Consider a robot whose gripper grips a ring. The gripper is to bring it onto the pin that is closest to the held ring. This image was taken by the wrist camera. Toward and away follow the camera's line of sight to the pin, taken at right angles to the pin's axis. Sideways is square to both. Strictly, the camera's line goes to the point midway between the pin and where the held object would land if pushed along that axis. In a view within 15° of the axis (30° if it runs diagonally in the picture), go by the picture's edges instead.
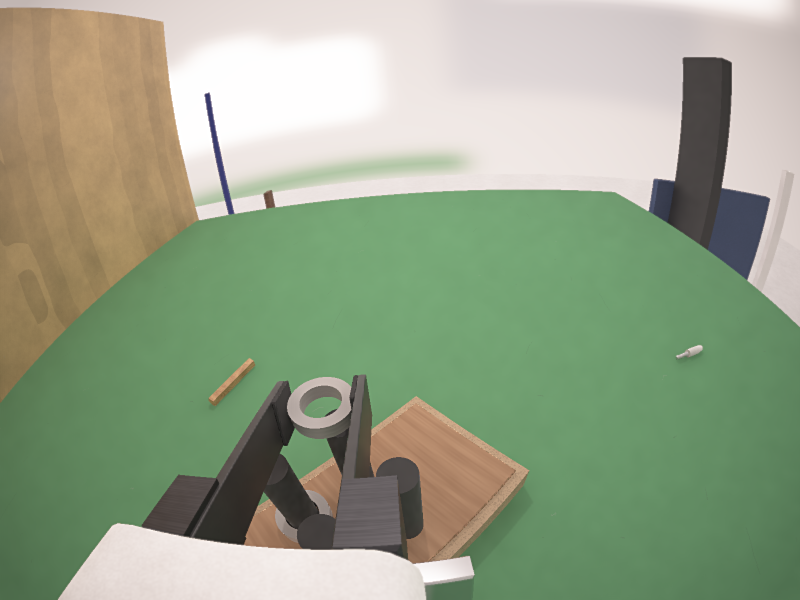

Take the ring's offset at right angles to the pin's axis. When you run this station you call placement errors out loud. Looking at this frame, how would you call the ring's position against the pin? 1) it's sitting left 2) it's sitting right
1
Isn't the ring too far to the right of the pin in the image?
No
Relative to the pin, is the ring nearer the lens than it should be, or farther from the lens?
Farther
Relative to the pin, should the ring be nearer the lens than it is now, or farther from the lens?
Nearer
